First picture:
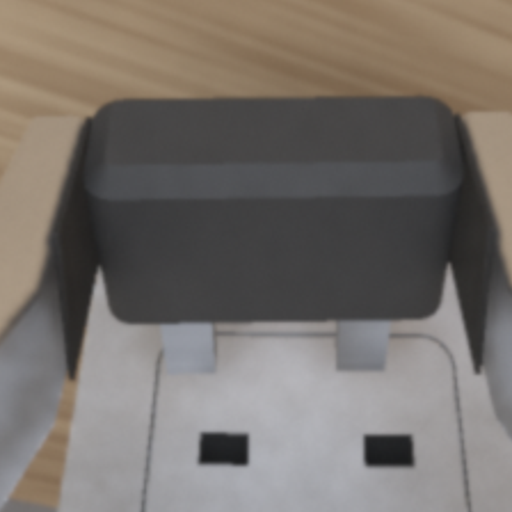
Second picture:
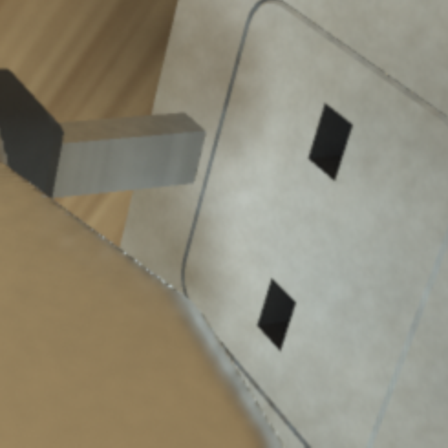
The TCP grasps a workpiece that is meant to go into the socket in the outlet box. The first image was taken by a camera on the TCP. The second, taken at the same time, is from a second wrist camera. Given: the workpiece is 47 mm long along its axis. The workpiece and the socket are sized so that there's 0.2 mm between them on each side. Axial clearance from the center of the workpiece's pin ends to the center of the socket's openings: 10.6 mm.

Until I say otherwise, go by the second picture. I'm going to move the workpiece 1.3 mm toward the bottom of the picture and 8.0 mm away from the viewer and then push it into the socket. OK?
Not yet. That move goes the wrong way. Move the workpiece 1.3 mm toward the bottom of the picture and 8.0 mm toward the viewer. Then guide it straight in.
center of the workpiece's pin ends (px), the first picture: (276, 360)
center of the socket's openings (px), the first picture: (306, 449)
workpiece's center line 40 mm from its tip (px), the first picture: (274, 170)
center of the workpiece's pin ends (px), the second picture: (172, 235)
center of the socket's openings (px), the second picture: (302, 231)
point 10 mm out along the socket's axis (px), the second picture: (221, 241)
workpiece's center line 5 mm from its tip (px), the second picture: (132, 239)
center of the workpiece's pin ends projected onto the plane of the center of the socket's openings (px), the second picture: (253, 225)
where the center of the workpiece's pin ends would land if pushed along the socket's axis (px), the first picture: (276, 398)
